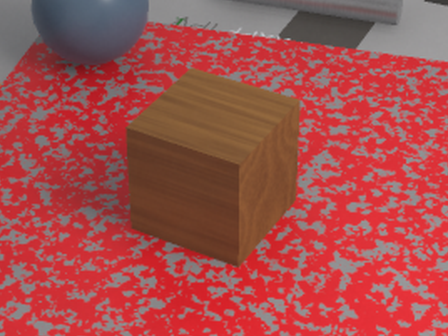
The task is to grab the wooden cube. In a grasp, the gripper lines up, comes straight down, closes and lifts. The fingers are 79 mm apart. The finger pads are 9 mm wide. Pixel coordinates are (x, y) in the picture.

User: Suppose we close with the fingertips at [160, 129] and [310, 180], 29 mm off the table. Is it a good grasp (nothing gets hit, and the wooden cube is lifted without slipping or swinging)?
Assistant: Yes.
